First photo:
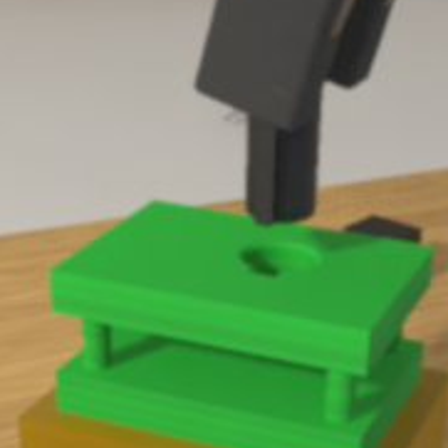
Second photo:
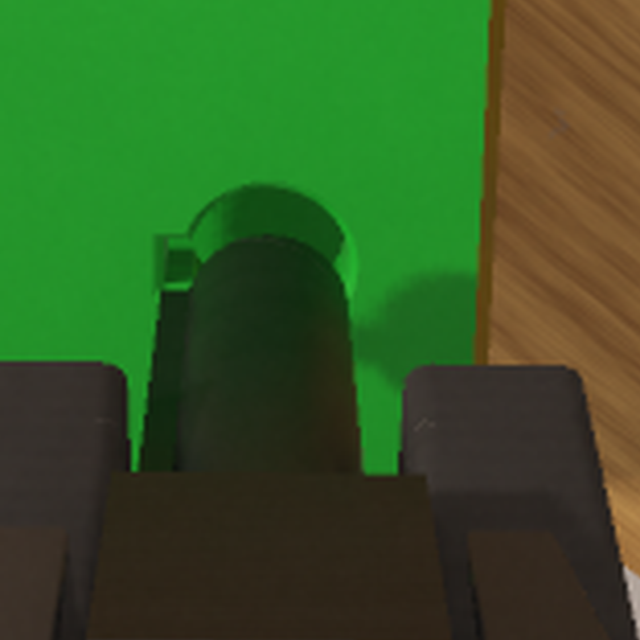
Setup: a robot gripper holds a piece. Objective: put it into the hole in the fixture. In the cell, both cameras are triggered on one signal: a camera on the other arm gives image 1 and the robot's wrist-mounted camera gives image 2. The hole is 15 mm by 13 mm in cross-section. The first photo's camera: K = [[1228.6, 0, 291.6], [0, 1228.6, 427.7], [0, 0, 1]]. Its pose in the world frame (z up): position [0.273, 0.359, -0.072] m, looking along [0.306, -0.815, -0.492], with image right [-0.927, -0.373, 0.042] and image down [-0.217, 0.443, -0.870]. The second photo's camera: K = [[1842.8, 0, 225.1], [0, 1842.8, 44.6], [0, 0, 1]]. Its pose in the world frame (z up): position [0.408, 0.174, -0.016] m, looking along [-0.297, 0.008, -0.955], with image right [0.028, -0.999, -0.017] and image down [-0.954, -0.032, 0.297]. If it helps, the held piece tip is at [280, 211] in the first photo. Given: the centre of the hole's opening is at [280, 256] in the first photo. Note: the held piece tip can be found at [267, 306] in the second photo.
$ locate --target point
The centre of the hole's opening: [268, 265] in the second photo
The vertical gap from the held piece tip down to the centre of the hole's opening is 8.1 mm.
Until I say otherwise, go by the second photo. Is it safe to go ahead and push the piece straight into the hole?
Yes. It's lined up and straight, so guide it straight in.
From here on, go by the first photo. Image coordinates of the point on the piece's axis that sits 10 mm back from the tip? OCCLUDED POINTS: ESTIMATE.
[282, 154]
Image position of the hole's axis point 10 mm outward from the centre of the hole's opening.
[282, 201]
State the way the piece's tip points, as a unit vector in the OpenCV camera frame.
[-0.04, 0.87, 0.50]
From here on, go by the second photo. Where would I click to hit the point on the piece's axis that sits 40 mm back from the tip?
[267, 620]
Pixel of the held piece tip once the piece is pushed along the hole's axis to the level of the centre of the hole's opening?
[267, 262]
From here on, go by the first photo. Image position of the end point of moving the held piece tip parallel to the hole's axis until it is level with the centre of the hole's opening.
[278, 256]
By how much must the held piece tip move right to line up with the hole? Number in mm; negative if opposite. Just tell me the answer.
0.3
